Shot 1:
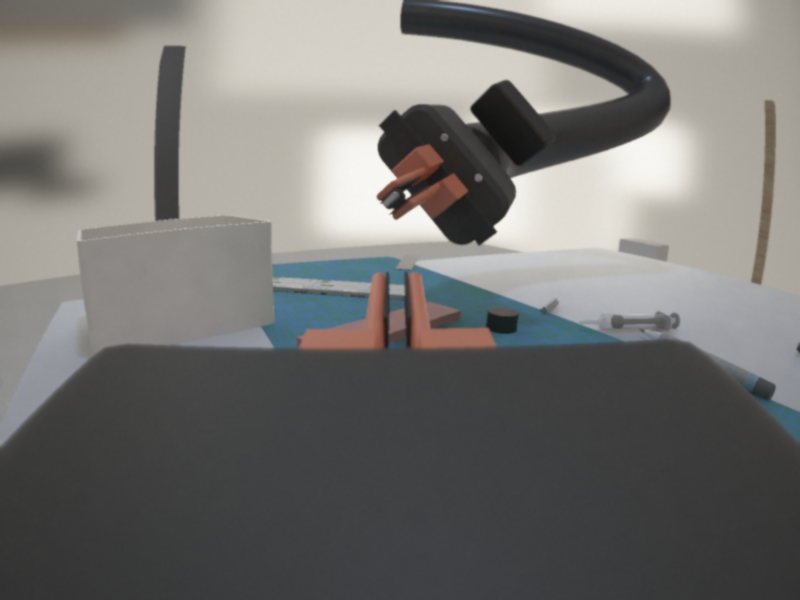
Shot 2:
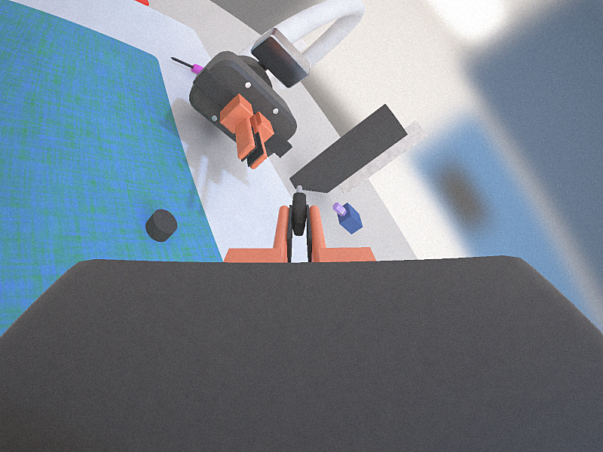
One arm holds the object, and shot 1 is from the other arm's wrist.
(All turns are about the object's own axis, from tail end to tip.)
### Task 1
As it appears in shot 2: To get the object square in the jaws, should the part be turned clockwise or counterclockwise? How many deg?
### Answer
Counterclockwise, 5°
